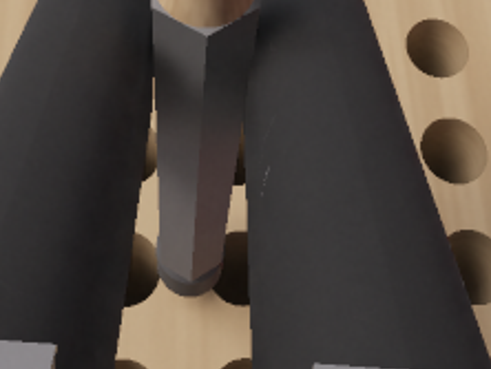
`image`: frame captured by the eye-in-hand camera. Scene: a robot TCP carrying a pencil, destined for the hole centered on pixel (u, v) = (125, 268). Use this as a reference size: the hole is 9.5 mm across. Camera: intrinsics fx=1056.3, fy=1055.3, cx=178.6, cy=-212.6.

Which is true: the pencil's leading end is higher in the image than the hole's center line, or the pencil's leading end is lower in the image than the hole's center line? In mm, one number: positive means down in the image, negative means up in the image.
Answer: 0
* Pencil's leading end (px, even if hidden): (189, 263)
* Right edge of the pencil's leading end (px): (214, 263)
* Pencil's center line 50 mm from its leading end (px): (196, 135)
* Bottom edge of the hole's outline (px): (124, 307)
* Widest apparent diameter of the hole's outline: 76 px
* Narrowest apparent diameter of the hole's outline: 70 px
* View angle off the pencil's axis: 13 degrees
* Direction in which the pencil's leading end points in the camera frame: [-0.01, 0.60, 0.80]
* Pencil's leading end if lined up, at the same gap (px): (125, 266)
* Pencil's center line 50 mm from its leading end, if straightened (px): (196, 135)
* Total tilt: 0 degrees
